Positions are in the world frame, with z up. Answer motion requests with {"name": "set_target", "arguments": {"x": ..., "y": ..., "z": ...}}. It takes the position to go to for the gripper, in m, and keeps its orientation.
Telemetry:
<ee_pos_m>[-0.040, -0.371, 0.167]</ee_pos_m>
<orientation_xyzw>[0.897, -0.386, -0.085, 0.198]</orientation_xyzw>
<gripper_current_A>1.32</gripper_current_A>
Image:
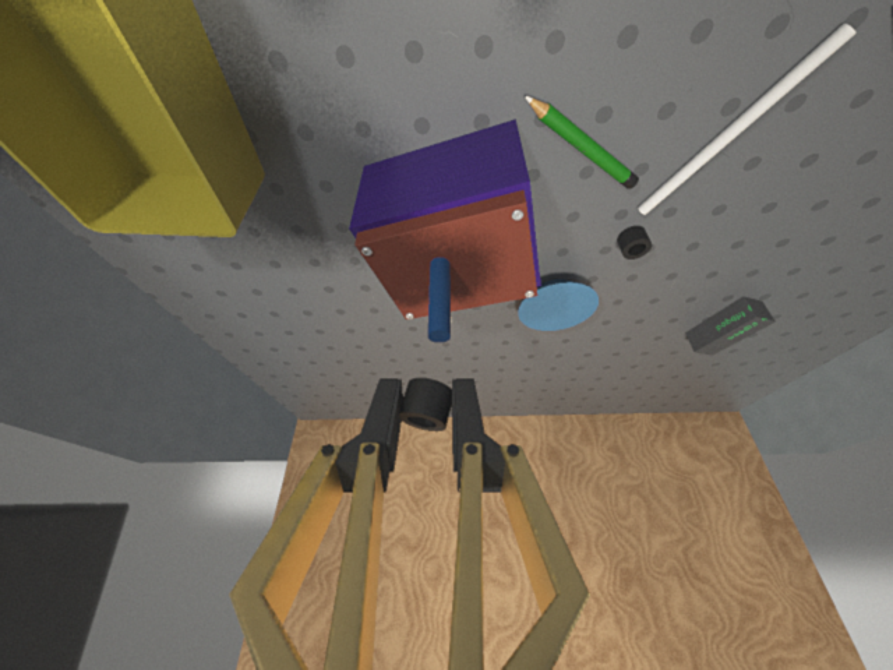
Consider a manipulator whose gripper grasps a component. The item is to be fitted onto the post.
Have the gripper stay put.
{"name": "set_target", "arguments": {"x": -0.040, "y": -0.371, "z": 0.167}}
